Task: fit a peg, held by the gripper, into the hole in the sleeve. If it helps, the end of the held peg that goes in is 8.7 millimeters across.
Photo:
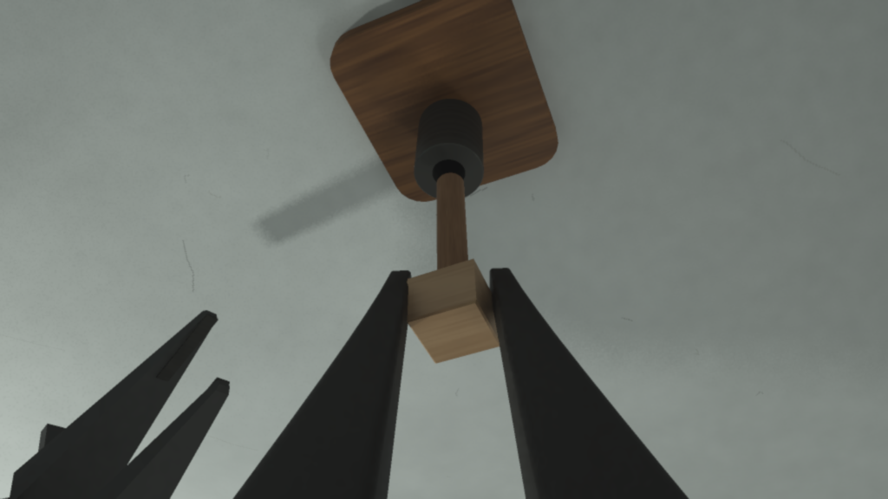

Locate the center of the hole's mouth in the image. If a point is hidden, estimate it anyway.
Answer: (448, 173)
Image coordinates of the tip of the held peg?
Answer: (450, 184)
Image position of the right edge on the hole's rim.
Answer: (465, 173)
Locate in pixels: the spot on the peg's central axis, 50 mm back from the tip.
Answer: (453, 298)
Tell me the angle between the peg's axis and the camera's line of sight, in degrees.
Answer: 36.1°
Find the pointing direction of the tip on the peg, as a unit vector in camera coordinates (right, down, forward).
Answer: [-0.01, -0.67, 0.74]
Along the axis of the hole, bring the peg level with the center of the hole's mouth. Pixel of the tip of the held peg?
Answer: (450, 170)
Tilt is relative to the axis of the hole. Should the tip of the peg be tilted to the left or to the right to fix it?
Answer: The tip should be tilted to the right.
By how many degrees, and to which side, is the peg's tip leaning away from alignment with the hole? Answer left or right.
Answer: 2.2 degrees, left
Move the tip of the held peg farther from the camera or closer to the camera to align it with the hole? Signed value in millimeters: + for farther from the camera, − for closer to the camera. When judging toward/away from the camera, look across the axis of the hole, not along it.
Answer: 1.4
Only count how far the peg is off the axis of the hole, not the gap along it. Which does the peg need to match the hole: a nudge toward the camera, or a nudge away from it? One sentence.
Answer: It needs a nudge away from the camera.
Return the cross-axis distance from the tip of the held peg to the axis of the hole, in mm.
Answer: 1.5 mm
